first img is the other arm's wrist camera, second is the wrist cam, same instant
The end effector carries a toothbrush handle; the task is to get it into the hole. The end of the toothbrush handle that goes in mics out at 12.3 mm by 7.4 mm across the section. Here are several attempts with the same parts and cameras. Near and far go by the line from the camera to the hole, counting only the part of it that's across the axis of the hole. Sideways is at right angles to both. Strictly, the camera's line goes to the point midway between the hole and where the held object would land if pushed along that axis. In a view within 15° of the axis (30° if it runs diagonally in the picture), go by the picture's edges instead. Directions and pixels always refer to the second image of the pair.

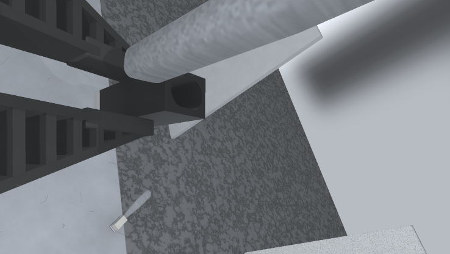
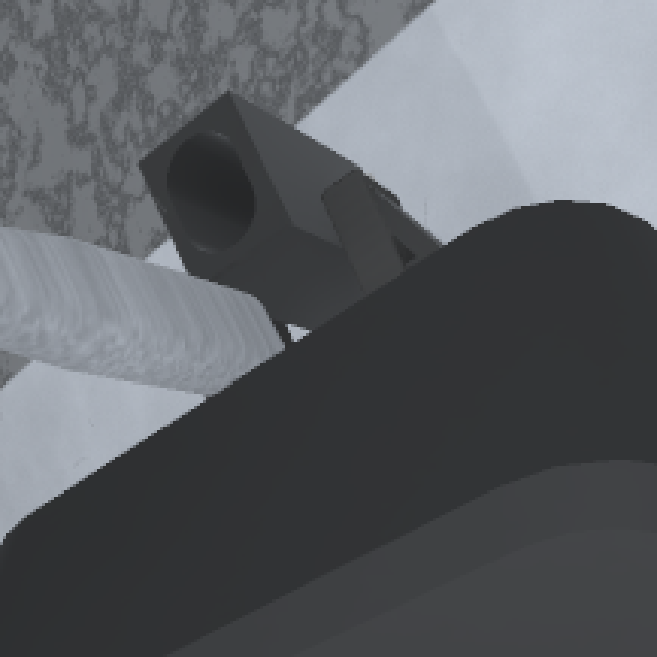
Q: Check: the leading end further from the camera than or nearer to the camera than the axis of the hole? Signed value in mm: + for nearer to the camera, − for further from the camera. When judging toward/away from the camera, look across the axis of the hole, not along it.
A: 13.9

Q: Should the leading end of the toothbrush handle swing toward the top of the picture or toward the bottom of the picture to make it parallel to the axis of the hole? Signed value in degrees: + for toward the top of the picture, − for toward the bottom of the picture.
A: -1

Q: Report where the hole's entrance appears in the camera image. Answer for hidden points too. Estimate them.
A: (210, 192)

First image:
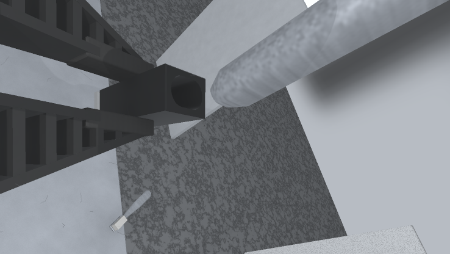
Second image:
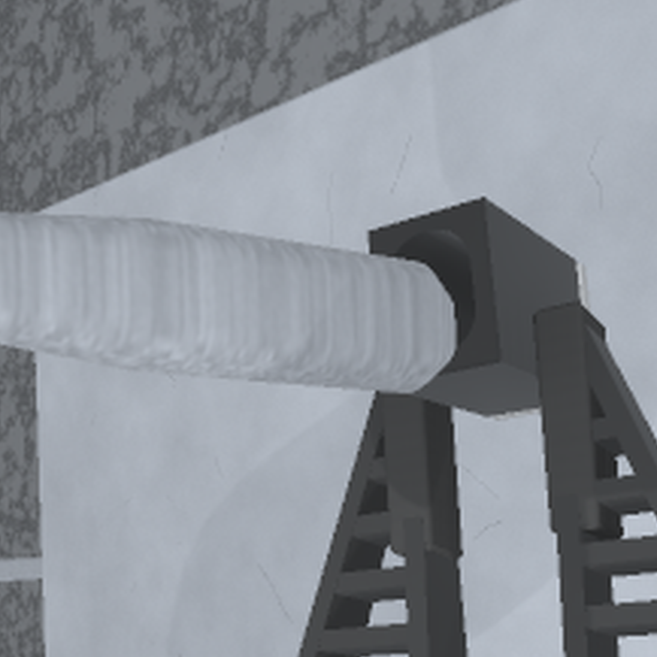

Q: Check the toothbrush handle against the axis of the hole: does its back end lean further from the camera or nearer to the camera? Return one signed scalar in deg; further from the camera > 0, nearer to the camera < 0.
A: 16

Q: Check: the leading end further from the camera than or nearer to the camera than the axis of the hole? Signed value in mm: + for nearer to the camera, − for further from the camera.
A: 9.5

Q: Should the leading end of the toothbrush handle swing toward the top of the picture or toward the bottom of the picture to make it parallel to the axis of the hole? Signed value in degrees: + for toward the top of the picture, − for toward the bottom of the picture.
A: -10

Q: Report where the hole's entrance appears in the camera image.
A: (431, 293)

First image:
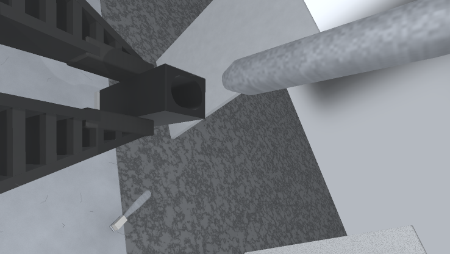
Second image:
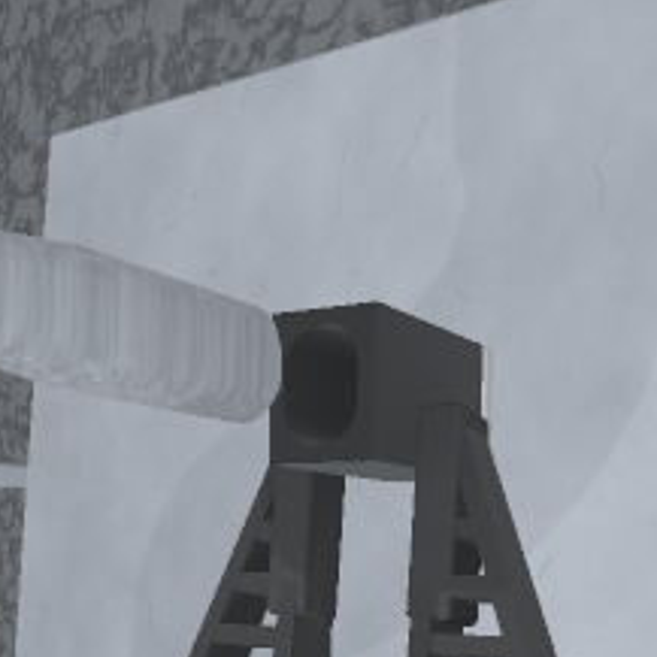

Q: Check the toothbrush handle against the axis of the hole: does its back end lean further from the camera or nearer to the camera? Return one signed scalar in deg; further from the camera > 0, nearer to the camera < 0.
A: 0

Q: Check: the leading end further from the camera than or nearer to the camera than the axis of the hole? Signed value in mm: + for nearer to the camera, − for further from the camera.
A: 0.0

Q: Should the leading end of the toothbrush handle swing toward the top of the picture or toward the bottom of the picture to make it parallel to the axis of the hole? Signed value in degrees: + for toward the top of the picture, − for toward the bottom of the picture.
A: 0

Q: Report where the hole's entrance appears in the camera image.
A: (320, 384)

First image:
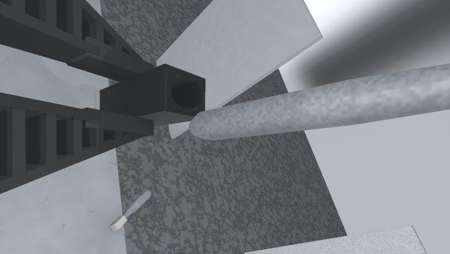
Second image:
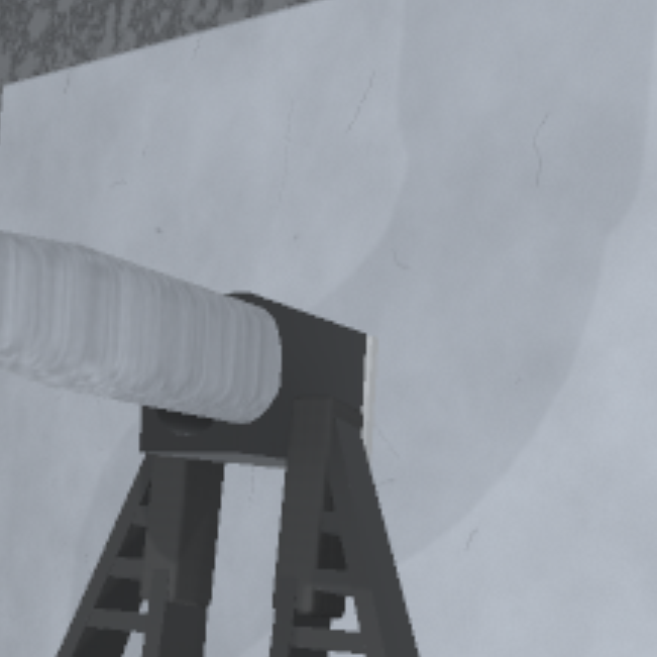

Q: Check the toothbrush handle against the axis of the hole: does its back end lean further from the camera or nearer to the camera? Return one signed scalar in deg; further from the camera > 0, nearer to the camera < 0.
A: 2

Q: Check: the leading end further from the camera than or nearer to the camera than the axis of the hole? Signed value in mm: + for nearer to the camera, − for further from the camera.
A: 10.7

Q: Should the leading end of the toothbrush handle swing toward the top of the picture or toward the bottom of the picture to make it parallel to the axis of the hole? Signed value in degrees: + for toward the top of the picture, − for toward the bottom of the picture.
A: 0

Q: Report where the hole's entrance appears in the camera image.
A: (189, 374)
